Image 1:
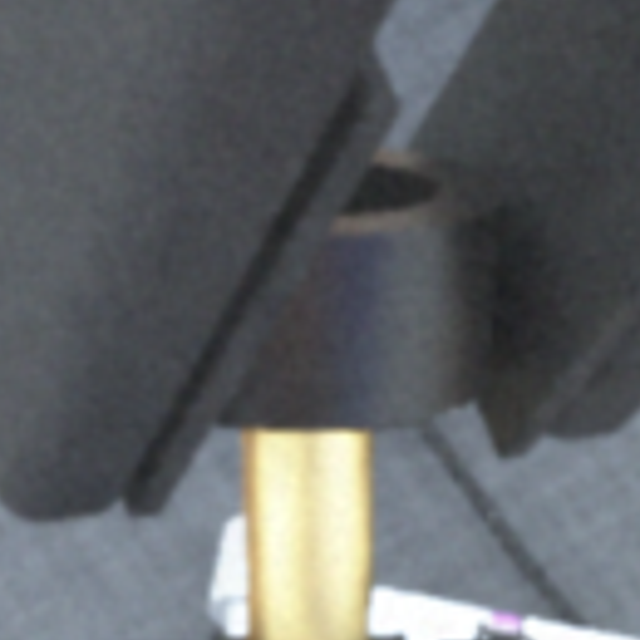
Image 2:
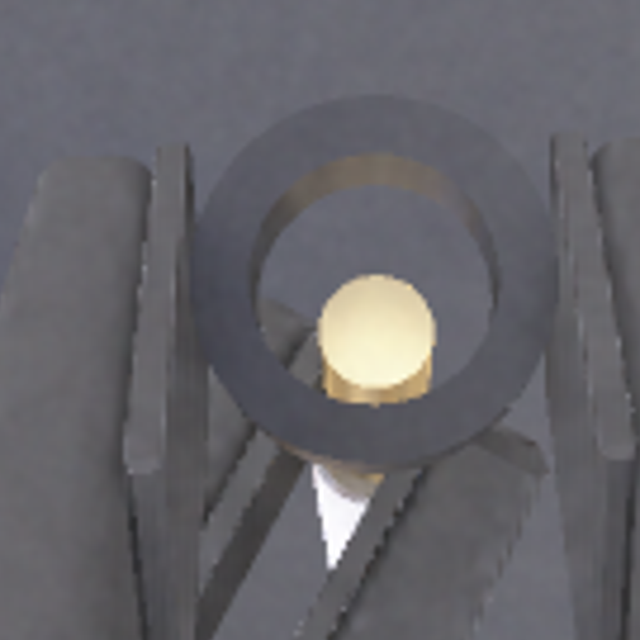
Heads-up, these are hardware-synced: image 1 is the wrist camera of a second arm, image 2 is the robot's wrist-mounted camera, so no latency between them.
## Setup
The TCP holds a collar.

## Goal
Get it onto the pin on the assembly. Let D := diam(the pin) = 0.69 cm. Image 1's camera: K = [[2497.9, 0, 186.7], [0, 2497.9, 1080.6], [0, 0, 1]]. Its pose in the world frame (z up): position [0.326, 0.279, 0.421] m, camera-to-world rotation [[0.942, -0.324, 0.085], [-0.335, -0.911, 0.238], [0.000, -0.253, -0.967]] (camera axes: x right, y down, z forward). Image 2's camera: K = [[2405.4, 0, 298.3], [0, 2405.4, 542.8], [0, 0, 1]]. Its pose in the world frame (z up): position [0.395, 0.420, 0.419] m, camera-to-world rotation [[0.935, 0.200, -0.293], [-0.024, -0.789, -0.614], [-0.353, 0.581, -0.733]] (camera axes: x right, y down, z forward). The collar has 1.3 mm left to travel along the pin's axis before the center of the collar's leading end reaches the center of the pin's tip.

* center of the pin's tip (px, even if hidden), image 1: (307, 403)
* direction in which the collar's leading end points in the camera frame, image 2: [0.04, 0.03, 1.00]
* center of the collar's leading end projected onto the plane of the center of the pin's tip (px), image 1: (291, 399)

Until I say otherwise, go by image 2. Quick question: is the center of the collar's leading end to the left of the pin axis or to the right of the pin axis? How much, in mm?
left, 0.1 mm
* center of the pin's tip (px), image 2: (376, 331)
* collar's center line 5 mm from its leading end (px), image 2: (374, 290)
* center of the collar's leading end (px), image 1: (291, 374)

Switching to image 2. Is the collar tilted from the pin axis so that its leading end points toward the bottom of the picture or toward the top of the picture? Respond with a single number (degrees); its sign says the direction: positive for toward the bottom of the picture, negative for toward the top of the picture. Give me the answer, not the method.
-7
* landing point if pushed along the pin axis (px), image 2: (374, 306)
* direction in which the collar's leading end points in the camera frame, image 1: [-0.02, 0.85, 0.53]
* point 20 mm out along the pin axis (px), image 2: (373, 241)
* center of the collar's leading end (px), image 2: (374, 301)

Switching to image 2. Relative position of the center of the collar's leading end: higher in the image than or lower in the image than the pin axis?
higher

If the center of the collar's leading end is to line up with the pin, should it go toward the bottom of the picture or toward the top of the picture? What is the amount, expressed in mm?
down, 1.5 mm
